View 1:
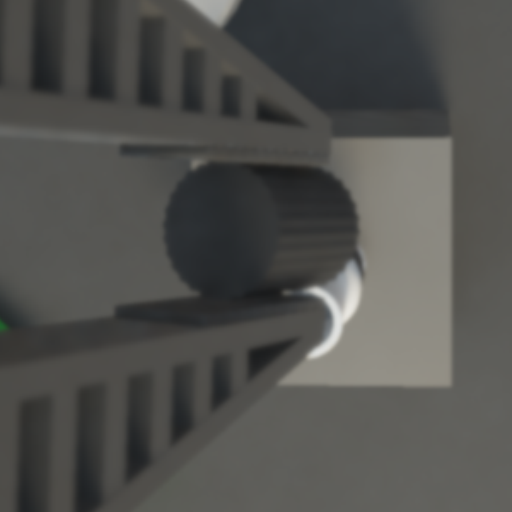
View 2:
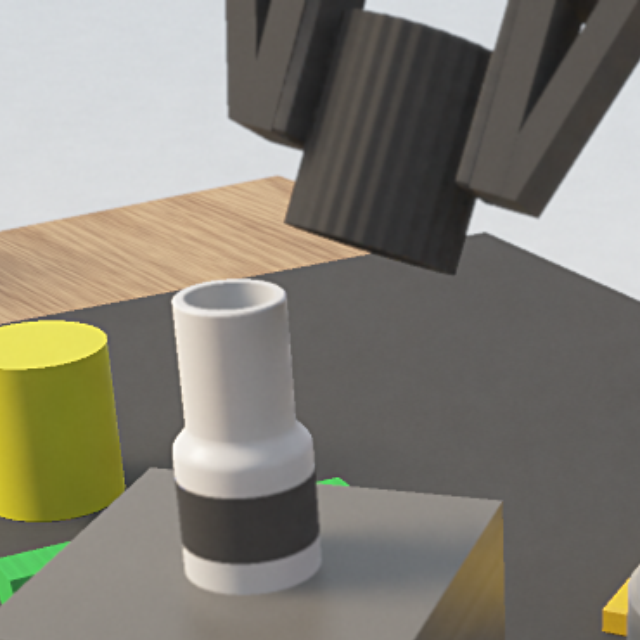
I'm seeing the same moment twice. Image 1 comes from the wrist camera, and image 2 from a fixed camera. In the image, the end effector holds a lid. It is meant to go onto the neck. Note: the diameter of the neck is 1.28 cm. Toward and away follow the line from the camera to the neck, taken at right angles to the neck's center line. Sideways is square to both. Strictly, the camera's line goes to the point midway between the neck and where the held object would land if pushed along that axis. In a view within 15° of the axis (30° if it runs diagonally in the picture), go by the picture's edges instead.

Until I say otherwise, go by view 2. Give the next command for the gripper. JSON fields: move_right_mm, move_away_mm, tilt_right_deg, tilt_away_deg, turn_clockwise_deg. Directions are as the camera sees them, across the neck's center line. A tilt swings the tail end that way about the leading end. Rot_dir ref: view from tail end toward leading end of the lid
{"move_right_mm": -15.8, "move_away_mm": 7.9, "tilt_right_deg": -20, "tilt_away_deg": -18, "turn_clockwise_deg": 0}
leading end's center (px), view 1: x=304, y=227
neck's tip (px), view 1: x=302, y=321
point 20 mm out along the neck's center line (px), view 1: x=287, y=365
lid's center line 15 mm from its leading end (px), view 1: x=251, y=228
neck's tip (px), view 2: x=229, y=295
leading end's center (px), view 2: x=369, y=249
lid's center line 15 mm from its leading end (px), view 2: x=407, y=113
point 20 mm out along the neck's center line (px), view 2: x=213, y=117
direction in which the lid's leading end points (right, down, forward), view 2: [-0.28, 0.95, 0.12]
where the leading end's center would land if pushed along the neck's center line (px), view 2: x=373, y=310
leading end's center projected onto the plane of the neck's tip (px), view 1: x=309, y=216

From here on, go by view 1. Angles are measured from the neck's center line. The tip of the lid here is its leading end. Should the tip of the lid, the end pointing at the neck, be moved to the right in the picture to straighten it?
No

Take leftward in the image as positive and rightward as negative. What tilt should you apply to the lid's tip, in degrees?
27°

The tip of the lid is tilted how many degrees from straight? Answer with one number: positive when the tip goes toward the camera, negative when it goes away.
-2°

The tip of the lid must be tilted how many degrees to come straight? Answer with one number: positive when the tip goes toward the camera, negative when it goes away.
+2°
